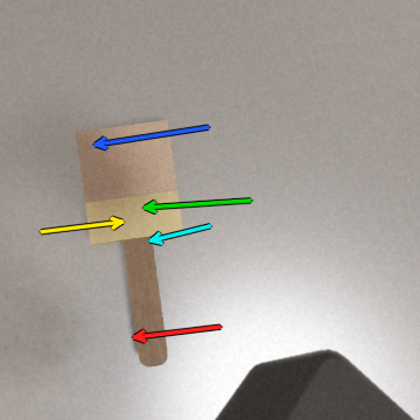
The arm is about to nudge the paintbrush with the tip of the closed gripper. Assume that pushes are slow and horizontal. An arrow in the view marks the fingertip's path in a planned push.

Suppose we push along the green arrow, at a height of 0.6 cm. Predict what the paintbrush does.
It slides, and turns counterclockwise by about 15° (seen from above).

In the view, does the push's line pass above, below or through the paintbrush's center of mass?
Above it

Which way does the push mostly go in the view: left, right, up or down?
left
